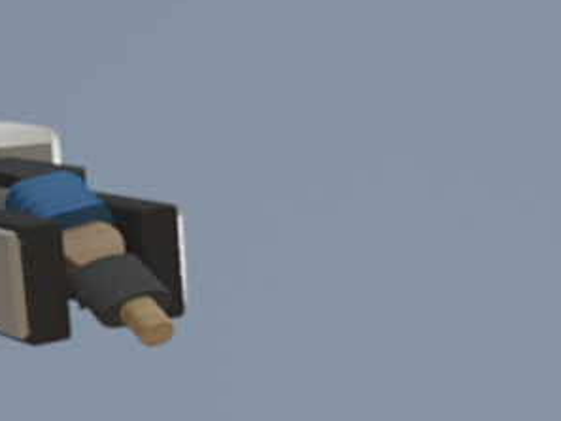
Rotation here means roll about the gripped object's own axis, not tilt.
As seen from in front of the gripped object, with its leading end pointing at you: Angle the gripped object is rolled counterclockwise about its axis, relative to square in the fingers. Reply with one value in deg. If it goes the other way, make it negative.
11

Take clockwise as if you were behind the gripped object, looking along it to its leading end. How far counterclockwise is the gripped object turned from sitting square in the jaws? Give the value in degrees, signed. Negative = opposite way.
-11

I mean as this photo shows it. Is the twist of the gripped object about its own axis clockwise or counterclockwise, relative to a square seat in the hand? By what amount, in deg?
Counterclockwise, 11 deg
